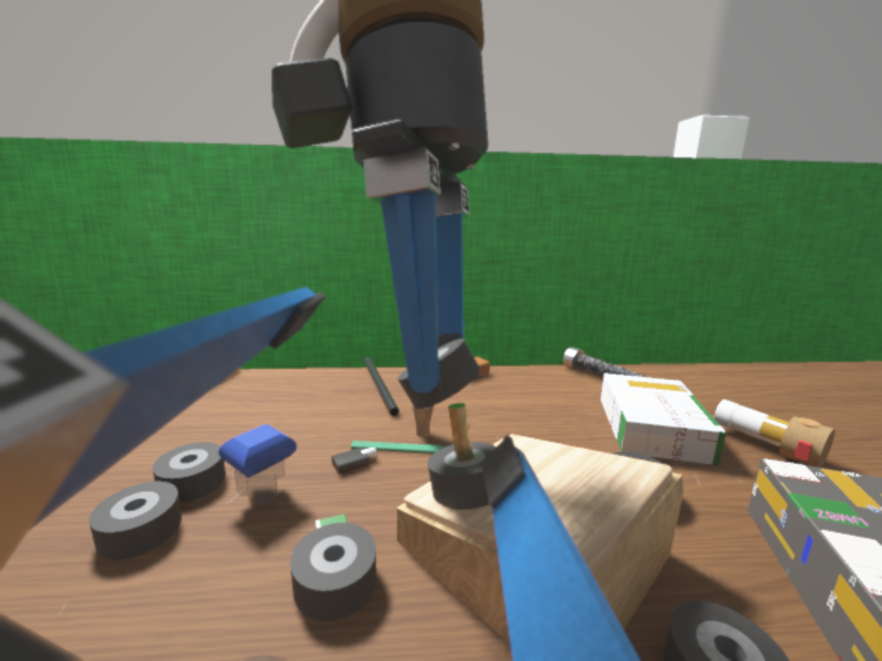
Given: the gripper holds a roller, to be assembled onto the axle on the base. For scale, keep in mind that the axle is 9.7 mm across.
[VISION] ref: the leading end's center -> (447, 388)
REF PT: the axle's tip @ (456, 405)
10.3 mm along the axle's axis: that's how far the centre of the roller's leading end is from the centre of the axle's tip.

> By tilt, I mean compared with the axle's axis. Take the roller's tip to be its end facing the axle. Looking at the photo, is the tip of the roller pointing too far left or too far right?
It's pointing too far right.
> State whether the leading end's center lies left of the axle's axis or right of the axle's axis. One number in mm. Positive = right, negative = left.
-3.3
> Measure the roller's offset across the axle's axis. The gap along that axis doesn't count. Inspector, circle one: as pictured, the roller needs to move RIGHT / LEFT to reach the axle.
Right
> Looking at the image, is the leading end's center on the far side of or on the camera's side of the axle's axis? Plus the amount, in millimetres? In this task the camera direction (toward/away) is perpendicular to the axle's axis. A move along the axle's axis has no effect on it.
Can't tell exactly from this view: somewhere between 3.0 mm to the camera's side and 8.0 mm to the far side. A closer look or another angle would help.
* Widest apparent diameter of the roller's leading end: 77 px
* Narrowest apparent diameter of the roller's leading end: 18 px
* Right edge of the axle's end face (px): (465, 404)
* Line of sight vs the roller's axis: 77°
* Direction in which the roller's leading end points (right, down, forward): [0.51, 0.86, 0.07]
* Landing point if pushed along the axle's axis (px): (450, 406)
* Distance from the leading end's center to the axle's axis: 3.3 mm
